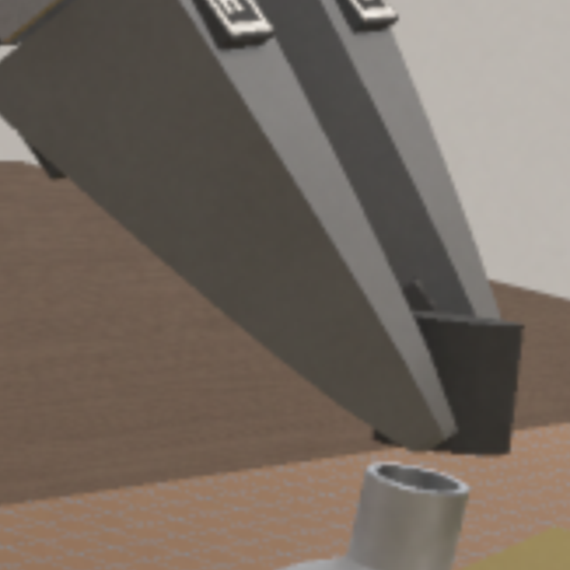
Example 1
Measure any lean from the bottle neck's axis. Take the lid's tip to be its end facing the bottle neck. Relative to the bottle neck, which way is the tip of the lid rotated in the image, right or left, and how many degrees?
Right, 6.1 degrees

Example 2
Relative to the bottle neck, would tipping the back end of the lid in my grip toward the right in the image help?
Yes

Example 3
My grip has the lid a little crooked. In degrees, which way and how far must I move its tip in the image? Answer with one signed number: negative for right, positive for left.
6.1°

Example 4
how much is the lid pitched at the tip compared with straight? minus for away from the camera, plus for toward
+6.2°

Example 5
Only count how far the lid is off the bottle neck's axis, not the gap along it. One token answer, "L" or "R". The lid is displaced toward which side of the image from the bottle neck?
R

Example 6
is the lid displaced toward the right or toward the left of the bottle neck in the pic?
toward the right
